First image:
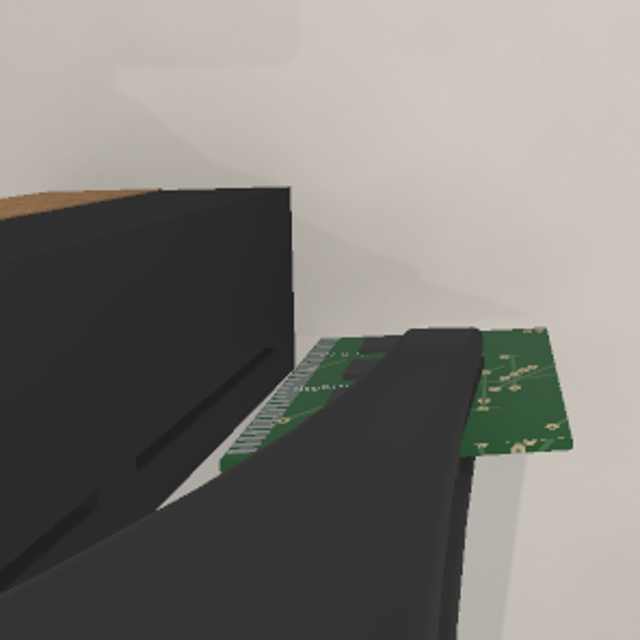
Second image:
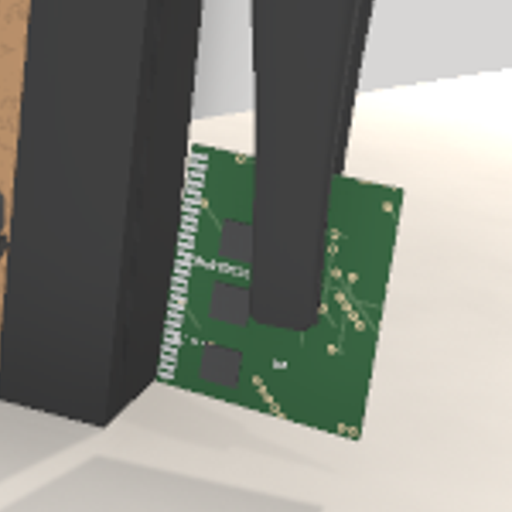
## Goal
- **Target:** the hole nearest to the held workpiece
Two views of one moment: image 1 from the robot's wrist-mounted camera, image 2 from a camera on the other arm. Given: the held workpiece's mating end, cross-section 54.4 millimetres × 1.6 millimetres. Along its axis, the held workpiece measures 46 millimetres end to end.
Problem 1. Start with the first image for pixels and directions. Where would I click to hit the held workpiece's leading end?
[280, 391]
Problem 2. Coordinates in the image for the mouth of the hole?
[224, 390]
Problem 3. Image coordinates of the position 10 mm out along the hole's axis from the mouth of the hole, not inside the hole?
[285, 388]
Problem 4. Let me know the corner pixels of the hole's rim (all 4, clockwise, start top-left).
[135, 457], [280, 335], [280, 347], [136, 476]
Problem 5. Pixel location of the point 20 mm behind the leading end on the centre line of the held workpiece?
[402, 384]
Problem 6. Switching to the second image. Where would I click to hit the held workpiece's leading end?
[174, 263]
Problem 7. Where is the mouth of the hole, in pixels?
[133, 260]
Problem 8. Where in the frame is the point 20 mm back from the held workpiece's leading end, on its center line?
[261, 285]
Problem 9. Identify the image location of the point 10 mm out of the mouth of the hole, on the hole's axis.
[175, 269]
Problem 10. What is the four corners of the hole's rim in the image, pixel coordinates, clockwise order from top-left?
[144, 139], [148, 138], [123, 376], [119, 380]
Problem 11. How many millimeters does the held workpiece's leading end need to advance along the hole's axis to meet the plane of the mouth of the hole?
9.6 mm
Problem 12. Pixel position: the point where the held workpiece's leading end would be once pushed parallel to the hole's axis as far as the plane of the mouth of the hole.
[134, 254]
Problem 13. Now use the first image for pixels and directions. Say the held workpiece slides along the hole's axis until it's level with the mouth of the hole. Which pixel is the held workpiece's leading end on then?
[221, 393]
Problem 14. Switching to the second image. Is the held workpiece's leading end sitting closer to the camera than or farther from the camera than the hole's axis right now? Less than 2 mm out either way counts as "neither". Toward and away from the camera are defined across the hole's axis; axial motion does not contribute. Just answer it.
neither
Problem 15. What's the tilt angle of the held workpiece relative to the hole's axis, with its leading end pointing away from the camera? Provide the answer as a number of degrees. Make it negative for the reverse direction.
-1
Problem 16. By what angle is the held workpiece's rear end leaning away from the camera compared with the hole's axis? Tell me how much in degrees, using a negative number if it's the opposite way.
1
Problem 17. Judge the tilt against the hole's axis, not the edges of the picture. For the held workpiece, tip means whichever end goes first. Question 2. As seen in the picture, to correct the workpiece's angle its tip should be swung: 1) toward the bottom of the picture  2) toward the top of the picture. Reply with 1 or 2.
1
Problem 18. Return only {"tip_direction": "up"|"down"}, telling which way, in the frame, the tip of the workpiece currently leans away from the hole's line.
{"tip_direction": "up"}
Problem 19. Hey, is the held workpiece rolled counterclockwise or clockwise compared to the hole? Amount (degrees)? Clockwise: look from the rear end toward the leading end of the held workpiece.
0 degrees
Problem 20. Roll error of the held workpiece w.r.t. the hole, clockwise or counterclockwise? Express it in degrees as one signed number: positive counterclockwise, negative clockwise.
0
